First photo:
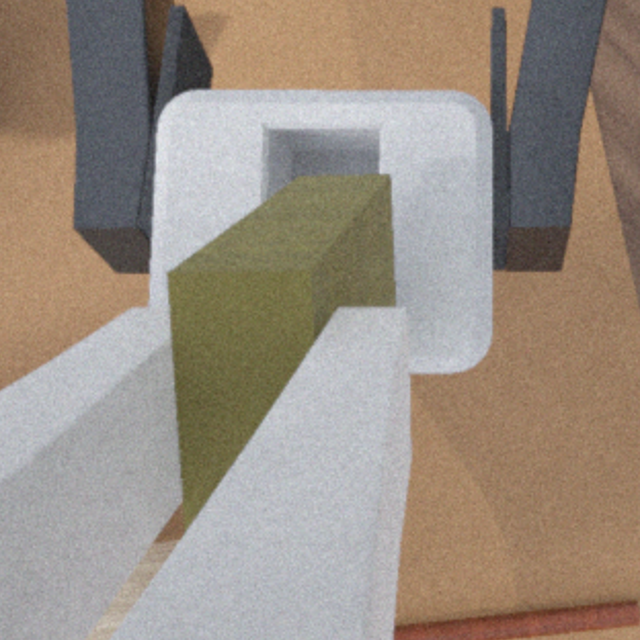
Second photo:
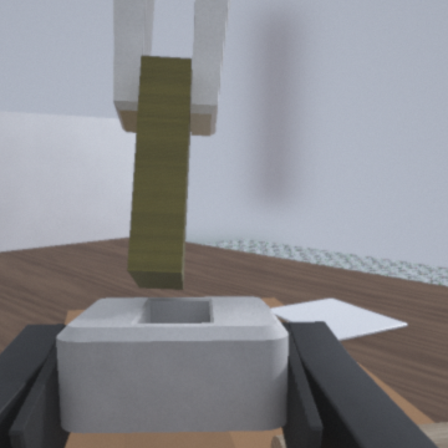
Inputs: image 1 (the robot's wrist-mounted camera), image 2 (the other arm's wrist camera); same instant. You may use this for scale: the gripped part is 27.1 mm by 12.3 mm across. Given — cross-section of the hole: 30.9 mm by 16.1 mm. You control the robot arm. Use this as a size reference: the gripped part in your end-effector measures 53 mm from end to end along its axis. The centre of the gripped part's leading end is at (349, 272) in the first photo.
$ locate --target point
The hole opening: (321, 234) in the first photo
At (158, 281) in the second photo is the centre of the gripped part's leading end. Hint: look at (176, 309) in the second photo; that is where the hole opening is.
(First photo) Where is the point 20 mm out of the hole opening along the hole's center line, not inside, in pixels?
(298, 220)

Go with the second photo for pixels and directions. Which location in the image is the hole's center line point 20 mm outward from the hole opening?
(175, 226)

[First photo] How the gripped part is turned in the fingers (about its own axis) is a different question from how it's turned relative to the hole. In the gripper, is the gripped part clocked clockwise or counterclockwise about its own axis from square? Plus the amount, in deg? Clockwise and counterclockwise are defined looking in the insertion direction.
counterclockwise, 1°

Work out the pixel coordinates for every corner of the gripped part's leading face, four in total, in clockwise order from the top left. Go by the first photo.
(299, 175), (391, 173), (398, 366), (309, 368)

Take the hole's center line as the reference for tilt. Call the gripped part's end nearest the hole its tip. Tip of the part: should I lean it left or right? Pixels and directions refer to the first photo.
Left.

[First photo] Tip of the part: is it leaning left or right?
Right.

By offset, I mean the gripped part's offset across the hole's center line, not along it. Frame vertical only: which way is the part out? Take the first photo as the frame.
Toward the bottom

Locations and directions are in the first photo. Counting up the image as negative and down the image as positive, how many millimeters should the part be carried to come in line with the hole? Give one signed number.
-5.7 mm

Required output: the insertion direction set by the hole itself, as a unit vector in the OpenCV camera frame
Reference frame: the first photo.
[-0.05, 0.16, 0.99]

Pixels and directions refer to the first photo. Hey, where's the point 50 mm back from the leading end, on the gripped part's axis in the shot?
(256, 409)

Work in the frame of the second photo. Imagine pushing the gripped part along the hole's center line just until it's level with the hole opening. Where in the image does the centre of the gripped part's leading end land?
(158, 305)

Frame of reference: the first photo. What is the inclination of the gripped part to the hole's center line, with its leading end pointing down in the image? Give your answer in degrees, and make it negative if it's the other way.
-17

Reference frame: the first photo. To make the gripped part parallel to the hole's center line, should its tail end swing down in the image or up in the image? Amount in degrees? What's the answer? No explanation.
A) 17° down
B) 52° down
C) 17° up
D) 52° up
C

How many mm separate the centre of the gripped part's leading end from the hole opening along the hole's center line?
6.1 mm

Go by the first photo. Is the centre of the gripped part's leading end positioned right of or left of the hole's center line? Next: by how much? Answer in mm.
right, 4.9 mm

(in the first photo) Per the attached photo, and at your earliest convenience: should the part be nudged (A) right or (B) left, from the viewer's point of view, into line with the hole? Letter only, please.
B

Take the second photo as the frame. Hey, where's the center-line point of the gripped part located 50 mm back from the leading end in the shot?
(168, 97)

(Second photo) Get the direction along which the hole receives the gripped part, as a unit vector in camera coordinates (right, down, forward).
[0.01, 0.99, 0.14]

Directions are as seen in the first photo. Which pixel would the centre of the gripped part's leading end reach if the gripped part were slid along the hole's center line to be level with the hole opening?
(355, 274)

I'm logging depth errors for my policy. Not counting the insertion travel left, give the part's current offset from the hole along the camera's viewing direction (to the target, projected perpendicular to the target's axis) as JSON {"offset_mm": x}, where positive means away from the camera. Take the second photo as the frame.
{"offset_mm": 6.1}
